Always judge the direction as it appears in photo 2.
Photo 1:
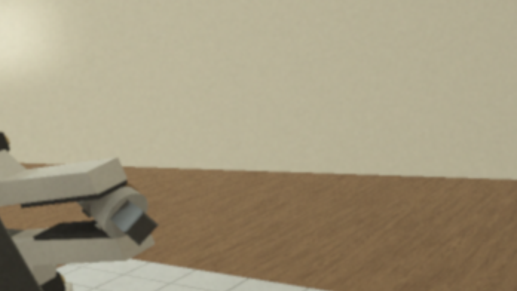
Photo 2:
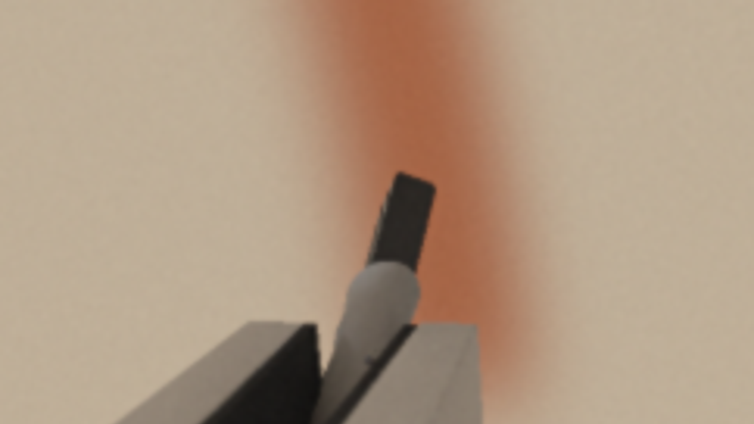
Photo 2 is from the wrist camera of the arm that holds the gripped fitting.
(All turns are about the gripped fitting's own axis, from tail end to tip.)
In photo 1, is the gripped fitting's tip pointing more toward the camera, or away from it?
Toward
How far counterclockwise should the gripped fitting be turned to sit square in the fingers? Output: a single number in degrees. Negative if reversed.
27
